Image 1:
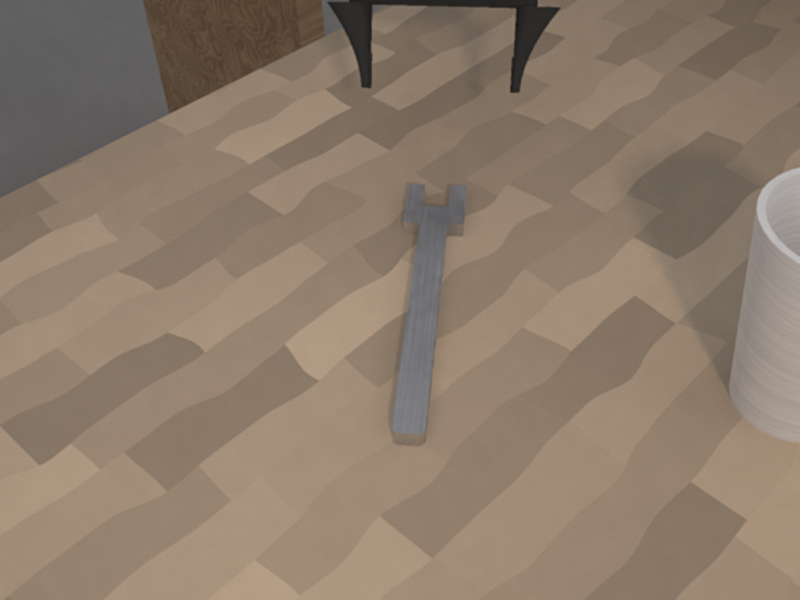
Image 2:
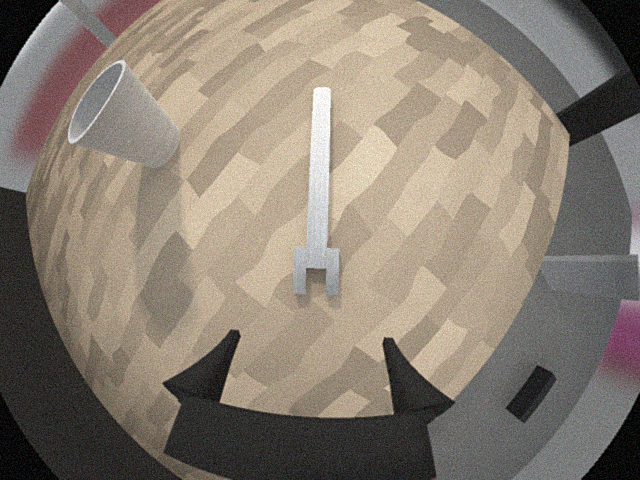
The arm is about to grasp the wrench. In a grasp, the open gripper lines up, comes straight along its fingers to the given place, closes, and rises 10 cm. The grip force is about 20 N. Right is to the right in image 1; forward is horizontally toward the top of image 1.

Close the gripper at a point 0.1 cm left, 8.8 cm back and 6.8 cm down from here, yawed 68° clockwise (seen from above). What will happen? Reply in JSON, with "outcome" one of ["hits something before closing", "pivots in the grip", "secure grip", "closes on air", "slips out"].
{"outcome": "hits something before closing"}
